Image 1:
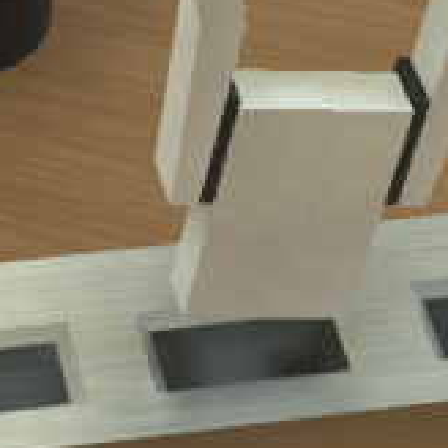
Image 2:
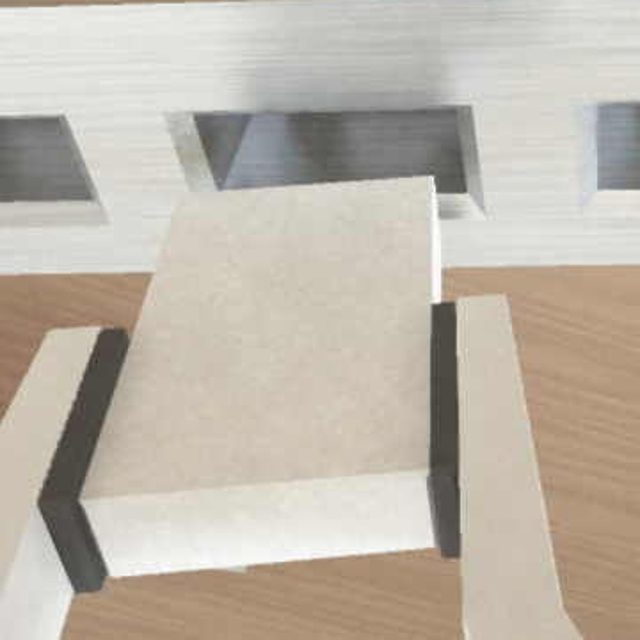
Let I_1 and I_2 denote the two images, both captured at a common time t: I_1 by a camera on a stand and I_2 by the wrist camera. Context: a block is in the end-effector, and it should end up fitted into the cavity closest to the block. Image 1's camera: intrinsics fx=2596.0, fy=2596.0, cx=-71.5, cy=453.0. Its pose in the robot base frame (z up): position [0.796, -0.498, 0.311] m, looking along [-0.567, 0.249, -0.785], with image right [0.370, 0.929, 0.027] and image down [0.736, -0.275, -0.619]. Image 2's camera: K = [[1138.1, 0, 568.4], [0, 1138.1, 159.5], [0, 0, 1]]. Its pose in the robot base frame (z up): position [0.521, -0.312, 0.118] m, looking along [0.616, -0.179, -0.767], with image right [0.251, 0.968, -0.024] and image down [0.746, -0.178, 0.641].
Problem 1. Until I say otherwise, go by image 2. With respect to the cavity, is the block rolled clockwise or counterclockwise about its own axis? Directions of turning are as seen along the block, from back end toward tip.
Clockwise
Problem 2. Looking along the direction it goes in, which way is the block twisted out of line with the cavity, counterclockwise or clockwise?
It's twisted 2° clockwise out of line.
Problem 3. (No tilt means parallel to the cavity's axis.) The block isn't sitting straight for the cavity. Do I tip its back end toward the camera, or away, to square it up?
Away
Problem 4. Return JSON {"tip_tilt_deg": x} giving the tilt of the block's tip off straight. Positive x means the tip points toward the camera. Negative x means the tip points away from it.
{"tip_tilt_deg": -8}
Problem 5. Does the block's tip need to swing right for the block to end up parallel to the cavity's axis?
Yes
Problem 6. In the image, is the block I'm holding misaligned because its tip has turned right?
No
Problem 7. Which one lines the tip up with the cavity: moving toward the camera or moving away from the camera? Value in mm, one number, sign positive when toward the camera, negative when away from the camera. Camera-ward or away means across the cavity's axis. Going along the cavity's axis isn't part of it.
0
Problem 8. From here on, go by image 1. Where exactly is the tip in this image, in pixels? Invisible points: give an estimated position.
(258, 301)
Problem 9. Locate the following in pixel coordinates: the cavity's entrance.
(251, 341)
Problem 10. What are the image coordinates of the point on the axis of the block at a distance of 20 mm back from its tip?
(289, 191)
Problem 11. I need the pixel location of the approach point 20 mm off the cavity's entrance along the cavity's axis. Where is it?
(269, 247)
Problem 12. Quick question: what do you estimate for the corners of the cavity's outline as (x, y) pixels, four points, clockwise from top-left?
(150, 322), (332, 301), (353, 360), (168, 382)
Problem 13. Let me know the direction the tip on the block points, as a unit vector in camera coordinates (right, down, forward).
[-0.13, 0.71, 0.69]
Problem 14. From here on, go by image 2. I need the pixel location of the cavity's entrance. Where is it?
(330, 167)
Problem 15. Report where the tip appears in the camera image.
(314, 216)
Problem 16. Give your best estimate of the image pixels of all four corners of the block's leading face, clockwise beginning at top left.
(185, 194), (429, 177), (435, 237), (201, 255)
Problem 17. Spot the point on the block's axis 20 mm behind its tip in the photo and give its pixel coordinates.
(292, 357)
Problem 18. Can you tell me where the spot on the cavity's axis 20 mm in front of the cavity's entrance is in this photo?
(289, 309)
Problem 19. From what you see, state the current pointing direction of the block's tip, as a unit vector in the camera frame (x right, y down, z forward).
[-0.10, -0.55, 0.83]
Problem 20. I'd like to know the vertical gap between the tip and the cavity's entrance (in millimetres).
8 mm
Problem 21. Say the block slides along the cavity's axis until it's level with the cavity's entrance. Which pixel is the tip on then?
(329, 163)
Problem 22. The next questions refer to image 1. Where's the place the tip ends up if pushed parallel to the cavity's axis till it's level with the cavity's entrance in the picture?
(250, 338)
